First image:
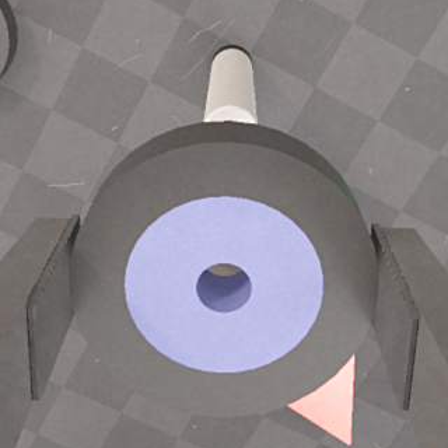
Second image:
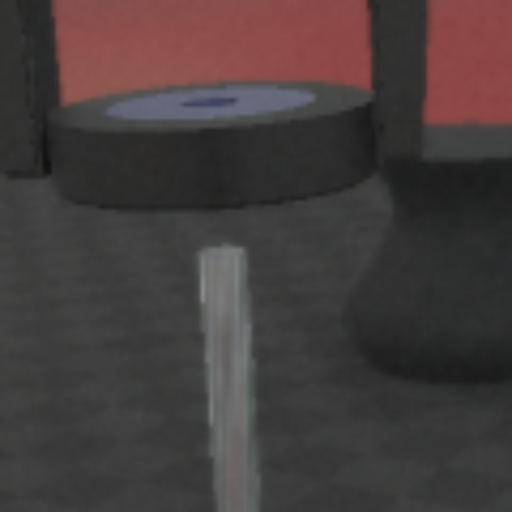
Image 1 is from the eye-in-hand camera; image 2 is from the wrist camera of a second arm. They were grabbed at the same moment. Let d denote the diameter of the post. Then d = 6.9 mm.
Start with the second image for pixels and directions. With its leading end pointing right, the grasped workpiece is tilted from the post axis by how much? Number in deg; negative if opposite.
0
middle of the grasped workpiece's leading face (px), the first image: (225, 253)
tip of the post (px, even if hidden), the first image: (227, 226)
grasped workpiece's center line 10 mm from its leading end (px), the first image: (224, 285)
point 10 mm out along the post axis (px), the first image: (226, 253)
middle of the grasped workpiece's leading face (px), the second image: (215, 177)
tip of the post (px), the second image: (222, 252)
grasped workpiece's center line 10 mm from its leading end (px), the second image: (210, 107)
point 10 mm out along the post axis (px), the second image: (217, 183)
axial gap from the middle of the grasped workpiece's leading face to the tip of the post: 10.8 mm
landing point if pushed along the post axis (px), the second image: (220, 251)
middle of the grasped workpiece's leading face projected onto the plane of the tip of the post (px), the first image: (226, 223)
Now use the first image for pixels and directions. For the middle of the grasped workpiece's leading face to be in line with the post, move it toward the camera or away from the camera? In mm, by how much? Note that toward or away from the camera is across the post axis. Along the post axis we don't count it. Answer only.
0.4 mm away
